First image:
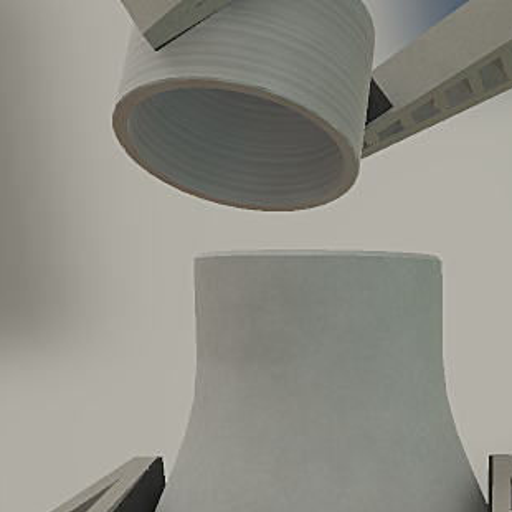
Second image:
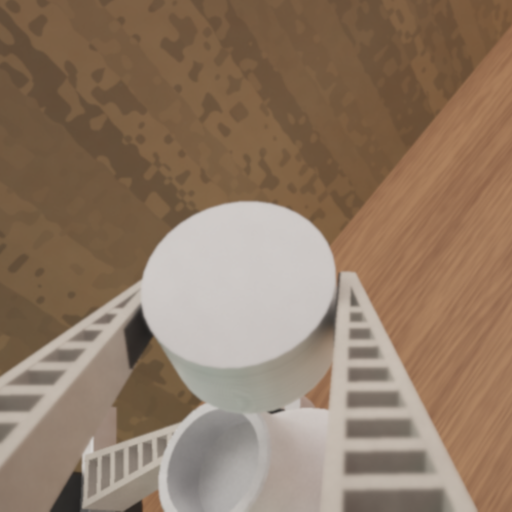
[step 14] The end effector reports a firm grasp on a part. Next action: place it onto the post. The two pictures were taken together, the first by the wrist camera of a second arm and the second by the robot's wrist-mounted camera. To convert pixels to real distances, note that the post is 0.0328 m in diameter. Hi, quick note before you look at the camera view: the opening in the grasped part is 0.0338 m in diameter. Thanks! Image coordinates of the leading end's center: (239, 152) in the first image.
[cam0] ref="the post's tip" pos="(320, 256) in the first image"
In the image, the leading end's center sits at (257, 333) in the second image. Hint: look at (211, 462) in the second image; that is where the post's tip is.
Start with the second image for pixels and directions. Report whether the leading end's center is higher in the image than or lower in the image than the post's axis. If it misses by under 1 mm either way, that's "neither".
higher

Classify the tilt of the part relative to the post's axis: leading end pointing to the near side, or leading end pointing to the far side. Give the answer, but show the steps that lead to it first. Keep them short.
Leading end at (257, 333)
20 mm back along its center line: (243, 291)
If it were straight, that would be at (205, 298)
The difference has a component of 24.3 px to the near side
At about 3.54 px/mm, that's 24.3 / 3.54 = 6.9 mm
Its rear end leans asin(6.9 / 20) = 20° that way, so its leading end points to the far side
Final answer: far side

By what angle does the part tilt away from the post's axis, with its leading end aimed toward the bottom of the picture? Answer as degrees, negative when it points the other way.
13

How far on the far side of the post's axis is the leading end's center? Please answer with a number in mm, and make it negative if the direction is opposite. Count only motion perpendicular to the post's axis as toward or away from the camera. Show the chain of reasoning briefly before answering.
The second image: leading end at (257, 333), post at (211, 462)
The first image: leading end at (239, 152), post at (320, 256)
Let g be the gap along the axis, d the offset away from the second image's camera, and s the offset downward in the second image
s ≈ -30.8 mm
In the second image it looks 1.5 mm out along the axis: 0.63 g + 0.77 d + 0.11 s = 1.5
In the first image it looks 16.2 mm out along the axis: 1.0 g + 0.03 d + 0.04 s = 16.2
Solving: g = 17.7 mm, d = -8.1 mm
Final answer: -8.1
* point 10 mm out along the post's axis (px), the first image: (319, 181)
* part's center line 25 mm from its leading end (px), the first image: (260, 23)
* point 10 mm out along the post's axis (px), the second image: (186, 453)
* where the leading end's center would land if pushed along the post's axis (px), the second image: (294, 359)
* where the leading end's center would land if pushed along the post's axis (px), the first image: (241, 264)

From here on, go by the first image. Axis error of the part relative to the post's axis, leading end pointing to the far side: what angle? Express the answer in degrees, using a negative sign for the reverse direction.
-23

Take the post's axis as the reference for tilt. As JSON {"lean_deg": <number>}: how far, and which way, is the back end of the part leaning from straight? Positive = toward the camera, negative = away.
{"lean_deg": -23}

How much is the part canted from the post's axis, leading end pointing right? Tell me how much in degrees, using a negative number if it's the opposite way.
-9

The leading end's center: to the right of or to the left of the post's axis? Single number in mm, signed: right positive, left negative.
-11.3

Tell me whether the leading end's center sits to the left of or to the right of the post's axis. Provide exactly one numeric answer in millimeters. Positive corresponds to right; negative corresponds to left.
-11.3
